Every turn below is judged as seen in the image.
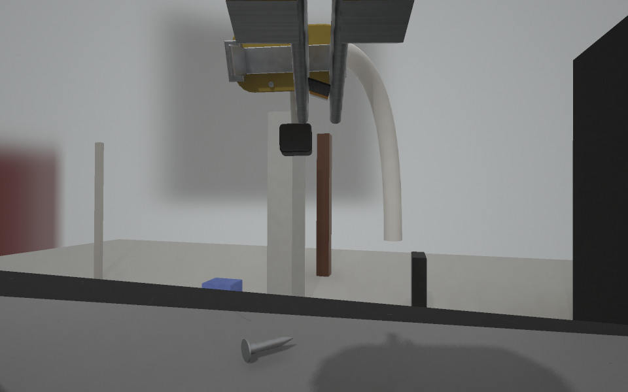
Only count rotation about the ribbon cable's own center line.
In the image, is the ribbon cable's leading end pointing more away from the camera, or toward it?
away
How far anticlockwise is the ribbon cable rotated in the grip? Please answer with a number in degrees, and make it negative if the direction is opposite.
-18
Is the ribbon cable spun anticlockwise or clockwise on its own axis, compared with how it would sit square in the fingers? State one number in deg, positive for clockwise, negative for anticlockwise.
18
